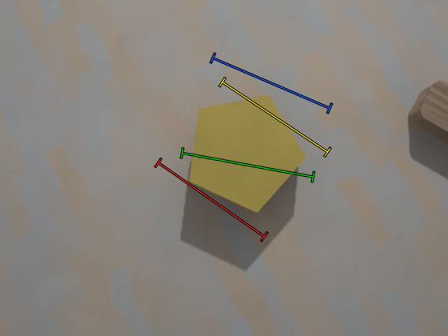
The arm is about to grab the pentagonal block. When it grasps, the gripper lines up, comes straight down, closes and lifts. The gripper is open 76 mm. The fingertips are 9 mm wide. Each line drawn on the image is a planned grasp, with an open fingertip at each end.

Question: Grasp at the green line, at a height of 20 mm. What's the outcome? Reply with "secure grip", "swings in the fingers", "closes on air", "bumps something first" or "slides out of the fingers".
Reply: secure grip
